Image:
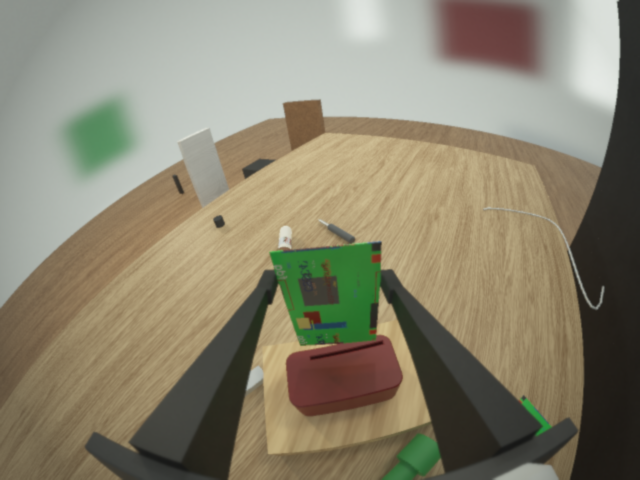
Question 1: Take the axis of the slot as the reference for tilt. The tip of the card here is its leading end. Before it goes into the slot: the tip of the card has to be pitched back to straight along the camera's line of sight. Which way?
Away from the lens
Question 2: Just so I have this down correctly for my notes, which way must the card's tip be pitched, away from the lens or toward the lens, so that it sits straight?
Away
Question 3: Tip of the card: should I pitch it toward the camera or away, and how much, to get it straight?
Away, 4°
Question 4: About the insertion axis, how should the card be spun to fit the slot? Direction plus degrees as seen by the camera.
CCW 8°
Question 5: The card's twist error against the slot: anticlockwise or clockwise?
The twist error is clockwise.
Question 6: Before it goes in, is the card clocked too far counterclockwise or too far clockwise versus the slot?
clockwise
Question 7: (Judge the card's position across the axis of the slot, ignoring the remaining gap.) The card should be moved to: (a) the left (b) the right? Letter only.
b
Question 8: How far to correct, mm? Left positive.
-6.1 mm
